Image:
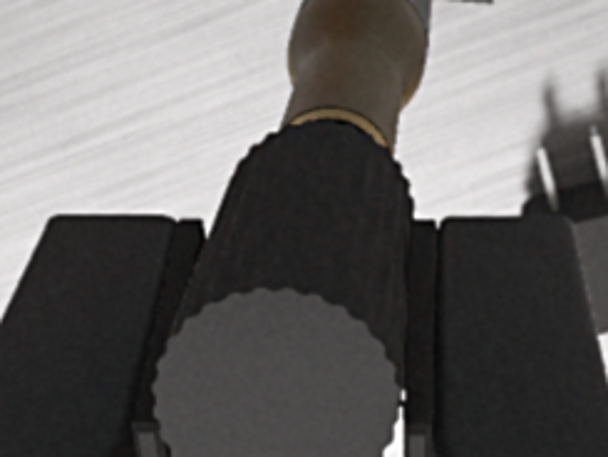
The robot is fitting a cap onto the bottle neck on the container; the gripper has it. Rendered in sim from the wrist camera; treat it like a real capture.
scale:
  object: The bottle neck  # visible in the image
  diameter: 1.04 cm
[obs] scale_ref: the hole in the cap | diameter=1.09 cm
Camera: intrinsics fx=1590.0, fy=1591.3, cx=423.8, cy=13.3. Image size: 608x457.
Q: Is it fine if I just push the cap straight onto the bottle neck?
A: Yes. It's lined up and straight, so slide it straight on.
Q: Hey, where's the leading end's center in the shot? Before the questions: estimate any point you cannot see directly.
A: (320, 210)
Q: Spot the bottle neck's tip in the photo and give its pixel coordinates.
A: (331, 165)
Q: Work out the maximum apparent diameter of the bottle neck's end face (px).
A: 124 px
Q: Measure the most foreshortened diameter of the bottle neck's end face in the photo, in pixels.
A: 115 px
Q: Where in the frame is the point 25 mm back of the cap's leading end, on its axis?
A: (285, 364)
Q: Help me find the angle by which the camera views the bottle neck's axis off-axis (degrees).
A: 21°
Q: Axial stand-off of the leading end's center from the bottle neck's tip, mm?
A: 10.4 mm
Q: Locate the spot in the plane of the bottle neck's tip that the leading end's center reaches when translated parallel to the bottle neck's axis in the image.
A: (331, 162)
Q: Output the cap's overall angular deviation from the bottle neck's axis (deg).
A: 0°
